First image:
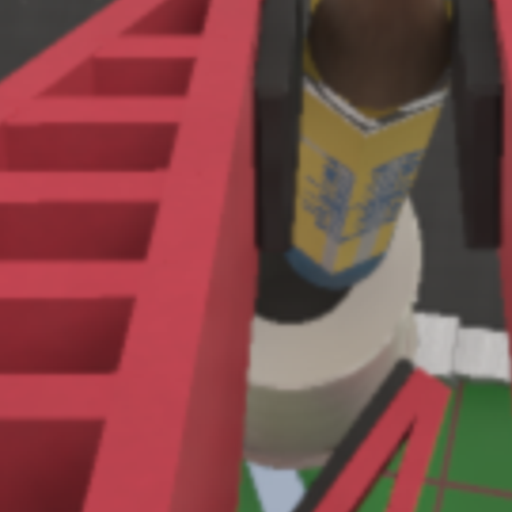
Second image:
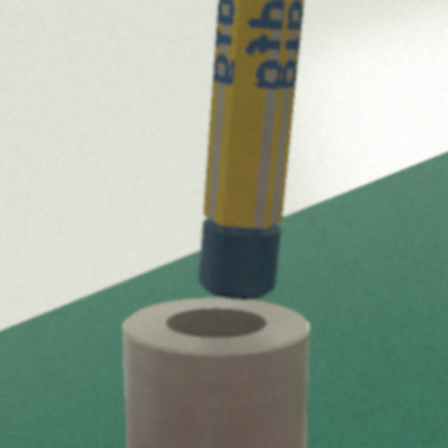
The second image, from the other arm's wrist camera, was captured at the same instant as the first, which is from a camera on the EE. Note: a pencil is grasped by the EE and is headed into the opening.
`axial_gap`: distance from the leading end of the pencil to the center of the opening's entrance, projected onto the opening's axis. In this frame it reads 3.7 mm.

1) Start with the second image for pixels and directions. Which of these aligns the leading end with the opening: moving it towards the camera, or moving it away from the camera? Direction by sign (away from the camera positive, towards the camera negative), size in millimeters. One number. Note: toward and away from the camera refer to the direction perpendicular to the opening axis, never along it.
-3.5

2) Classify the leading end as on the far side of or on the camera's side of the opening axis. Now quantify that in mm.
3.5 mm to the far side

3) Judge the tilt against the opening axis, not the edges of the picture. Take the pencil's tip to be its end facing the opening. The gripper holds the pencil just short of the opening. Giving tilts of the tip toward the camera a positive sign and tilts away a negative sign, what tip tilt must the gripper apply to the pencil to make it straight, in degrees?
+3°

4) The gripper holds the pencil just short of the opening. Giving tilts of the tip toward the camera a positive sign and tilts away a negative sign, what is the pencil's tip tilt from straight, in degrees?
-3°

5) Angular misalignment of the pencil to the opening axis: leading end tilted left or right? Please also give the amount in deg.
4 deg left

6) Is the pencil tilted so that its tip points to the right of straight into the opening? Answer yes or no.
no

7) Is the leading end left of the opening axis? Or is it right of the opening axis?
Right

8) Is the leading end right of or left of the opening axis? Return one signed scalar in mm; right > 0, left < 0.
2.8
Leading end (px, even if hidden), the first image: (335, 232)
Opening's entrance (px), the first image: (291, 252)
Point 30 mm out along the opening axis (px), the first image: (289, 168)
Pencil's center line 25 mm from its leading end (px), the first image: (346, 185)
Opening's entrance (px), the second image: (216, 322)
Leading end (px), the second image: (236, 289)
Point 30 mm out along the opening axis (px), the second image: (216, 96)
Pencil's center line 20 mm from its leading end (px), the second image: (248, 145)
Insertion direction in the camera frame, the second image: [0.00, 0.95, 0.30]
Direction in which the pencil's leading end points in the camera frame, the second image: [-0.07, 0.93, 0.36]
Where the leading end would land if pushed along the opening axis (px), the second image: (236, 315)
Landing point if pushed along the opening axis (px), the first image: (335, 241)

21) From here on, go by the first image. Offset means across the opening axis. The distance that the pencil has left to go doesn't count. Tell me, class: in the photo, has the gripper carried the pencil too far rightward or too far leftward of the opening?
It has carried it too far rightward.

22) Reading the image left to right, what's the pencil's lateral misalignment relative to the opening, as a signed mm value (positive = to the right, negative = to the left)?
+4.3 mm
